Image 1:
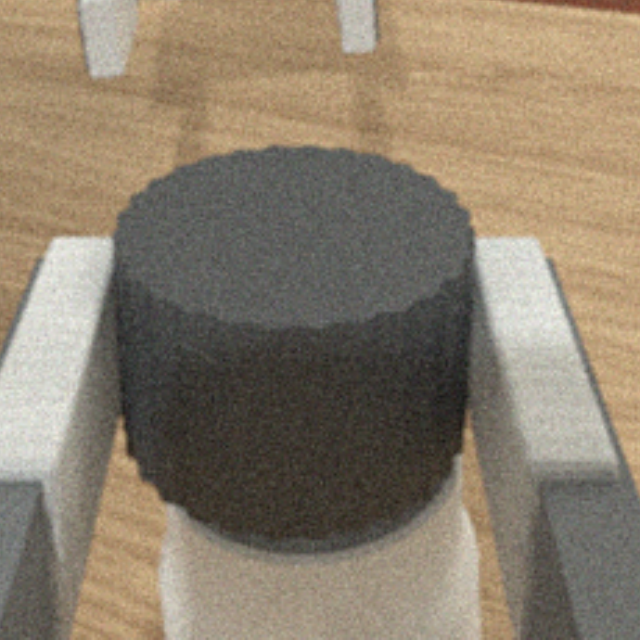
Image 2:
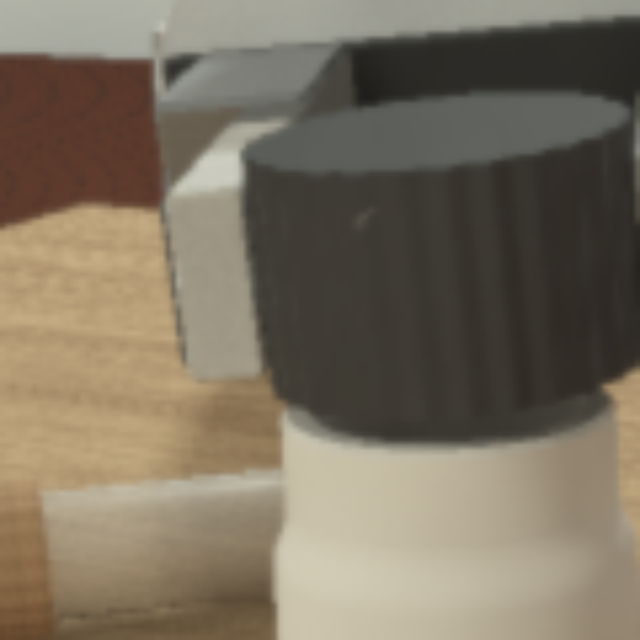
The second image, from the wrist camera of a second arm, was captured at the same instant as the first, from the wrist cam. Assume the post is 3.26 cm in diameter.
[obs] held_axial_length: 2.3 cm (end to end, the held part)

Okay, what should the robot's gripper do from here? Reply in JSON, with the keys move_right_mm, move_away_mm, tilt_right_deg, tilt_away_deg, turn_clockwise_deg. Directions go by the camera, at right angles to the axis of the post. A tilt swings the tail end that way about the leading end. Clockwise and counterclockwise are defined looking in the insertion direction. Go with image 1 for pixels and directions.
{"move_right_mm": 1.4, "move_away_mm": -0.2, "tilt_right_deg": -3, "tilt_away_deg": -1, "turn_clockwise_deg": 0}
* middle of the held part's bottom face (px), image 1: (294, 412)
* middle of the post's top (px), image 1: (310, 443)
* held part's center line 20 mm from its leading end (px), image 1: (294, 249)
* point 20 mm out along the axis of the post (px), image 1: (299, 284)
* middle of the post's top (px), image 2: (449, 404)
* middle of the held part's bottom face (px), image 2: (461, 365)
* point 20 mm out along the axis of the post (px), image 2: (439, 201)
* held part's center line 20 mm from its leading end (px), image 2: (439, 161)
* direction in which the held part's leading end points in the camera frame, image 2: [0.09, 0.95, 0.31]
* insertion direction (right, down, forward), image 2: [0.03, 0.96, 0.29]
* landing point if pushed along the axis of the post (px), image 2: (463, 404)
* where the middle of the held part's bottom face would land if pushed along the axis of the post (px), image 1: (297, 442)

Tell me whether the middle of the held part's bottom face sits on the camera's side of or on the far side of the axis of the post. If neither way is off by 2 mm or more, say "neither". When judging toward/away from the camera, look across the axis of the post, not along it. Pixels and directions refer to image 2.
neither

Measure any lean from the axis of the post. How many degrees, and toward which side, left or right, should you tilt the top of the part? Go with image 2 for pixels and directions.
3 degrees, right

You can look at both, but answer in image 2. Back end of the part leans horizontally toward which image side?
Left
